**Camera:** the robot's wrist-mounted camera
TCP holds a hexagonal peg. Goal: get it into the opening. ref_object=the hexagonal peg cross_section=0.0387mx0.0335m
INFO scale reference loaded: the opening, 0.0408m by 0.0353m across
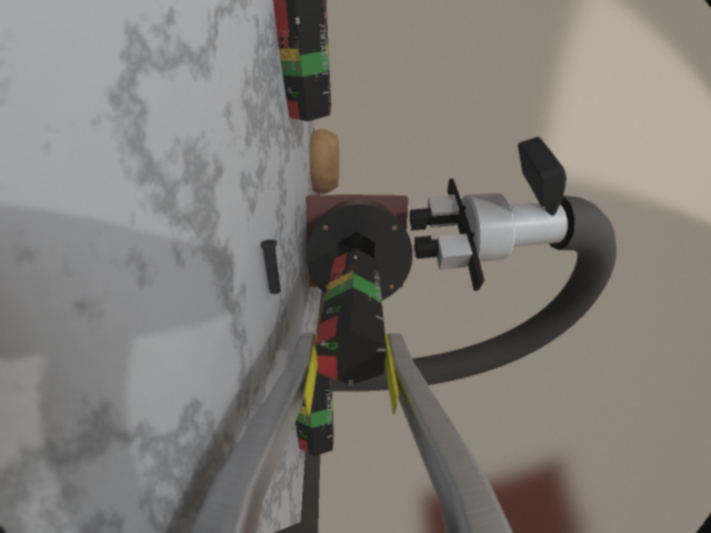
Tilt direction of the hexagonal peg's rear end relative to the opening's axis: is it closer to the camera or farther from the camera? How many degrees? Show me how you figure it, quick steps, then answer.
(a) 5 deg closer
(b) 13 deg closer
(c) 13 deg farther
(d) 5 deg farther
If it were straight, the hexagonal peg would be seen about 21° from end-on
It's seen about 26° from end-on
Its rear end leans 26 - 21 = 5° farther from the camera, so its tip points closer to the camera
So: d
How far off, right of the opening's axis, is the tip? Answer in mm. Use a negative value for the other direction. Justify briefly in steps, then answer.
Tip at (355, 270), opening at (356, 252)
Gap along the axis ≈ 45.5 mm
Pushed straight in, it lands at (355, 253)
Its miss has a component of 1.2 px left
Scale that way ≈ 1.05 px/mm
Offset = 1.2 / 1.05 = 1.1 mm
So: -1.1
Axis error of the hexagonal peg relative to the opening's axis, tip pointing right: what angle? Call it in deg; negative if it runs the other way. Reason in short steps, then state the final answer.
Tip at (355, 270)
50 mm back along its center line: (353, 305)
If it were straight, that would be at (355, 299)
The difference has a component of 2.4 px left
At about 1.59 px/mm, that's 2.4 / 1.59 = 1.5 mm
Its rear end leans asin(1.5 / 50) = 2° that way, so its tip points right
So: 2
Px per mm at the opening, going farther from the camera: 1.0
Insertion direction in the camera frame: [0.01, -0.33, 0.94]
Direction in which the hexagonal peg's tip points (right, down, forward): [0.04, -0.41, 0.91]
